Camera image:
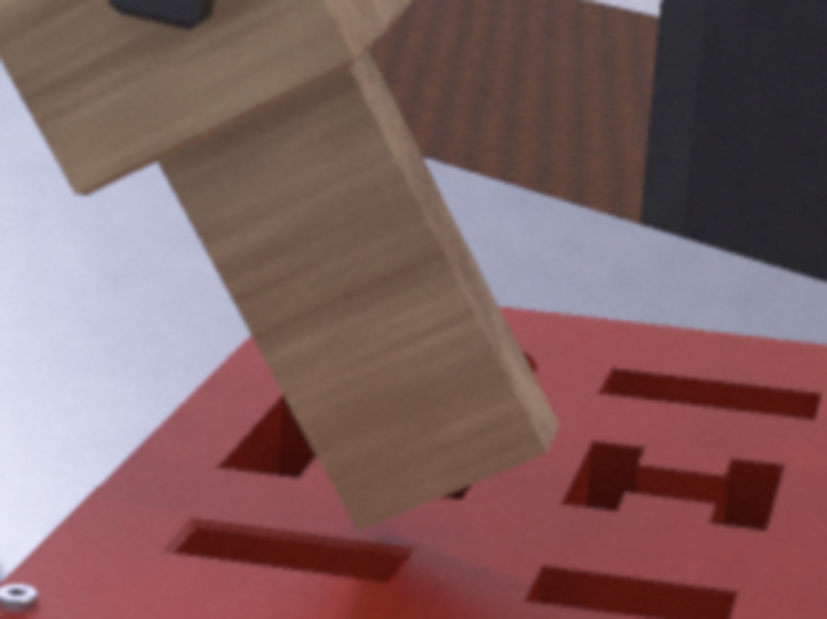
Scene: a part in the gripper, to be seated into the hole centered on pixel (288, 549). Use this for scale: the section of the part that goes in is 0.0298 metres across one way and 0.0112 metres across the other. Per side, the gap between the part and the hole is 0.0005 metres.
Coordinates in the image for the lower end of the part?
[458, 477]

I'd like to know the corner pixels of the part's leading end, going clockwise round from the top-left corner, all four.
[374, 500], [558, 423], [546, 453], [357, 531]

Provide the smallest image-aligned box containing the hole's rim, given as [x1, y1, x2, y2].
[169, 520, 406, 580]

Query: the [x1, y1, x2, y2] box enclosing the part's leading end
[357, 423, 558, 531]

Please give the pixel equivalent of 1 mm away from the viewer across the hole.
2.7

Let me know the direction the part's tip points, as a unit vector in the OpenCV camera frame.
[0.45, 0.84, 0.31]

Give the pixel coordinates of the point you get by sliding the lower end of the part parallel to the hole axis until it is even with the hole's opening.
[453, 546]

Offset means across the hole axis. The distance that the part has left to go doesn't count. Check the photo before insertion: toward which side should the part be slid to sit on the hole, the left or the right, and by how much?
The left, 23.1 mm

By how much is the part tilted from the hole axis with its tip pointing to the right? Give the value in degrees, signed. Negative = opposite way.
30

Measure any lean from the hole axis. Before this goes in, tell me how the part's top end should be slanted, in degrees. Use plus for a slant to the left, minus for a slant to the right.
-30°

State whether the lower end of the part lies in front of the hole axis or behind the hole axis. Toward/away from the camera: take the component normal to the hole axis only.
Behind

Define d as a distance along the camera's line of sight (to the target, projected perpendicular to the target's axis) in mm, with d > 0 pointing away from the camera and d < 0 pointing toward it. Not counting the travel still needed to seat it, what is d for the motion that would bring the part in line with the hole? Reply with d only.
-4.8

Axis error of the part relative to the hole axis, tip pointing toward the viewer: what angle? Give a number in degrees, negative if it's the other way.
3

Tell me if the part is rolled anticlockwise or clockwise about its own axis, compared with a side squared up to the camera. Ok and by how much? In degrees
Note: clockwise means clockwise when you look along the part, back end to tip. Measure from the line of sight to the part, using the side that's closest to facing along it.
Clockwise, 19 degrees
